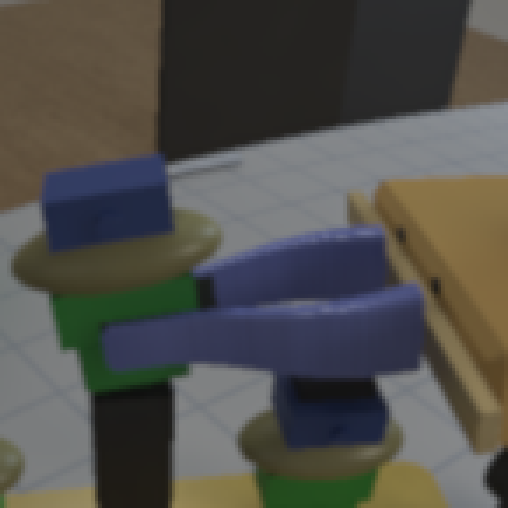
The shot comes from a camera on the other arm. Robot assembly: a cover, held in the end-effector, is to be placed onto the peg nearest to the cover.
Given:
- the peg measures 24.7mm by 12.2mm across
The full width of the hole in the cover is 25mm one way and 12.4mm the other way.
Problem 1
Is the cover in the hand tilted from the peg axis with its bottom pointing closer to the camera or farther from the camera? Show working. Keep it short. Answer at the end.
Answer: If it were straight, the cover would be seen about 53° from end-on
It's seen about 58° from end-on
Its top leans 58 - 53 = 5° farther from the camera, so its bottom points closer to the camera
Answer: Closer
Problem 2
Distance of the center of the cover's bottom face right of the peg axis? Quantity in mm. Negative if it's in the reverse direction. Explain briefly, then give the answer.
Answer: Bottom at [136, 368], peg at [131, 386]
Gap along the axis ≈ 5.5 mm
Pushed straight on, it lands at [136, 383]
Its miss has a component of 5.7 px right
Scale that way ≈ 3.41 px/mm
Offset = 5.7 / 3.41 = 1.7 mm
Answer: 1.7
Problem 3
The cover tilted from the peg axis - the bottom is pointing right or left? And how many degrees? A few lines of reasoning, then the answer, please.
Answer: Bottom at [136, 368]
50 mm back along its center line: [108, 209]
If it were straight, that would be at [137, 213]
The difference has a component of 28.9 px left
At about 3.92 px/mm, that's 28.9 / 3.92 = 7.4 mm
Its top leans asin(7.4 / 50) = 9° that way, so its bottom points right
Answer: 9 degrees right
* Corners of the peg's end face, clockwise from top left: [87, 377], [170, 371], [175, 396], [90, 402]
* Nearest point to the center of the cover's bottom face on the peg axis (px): [130, 371]
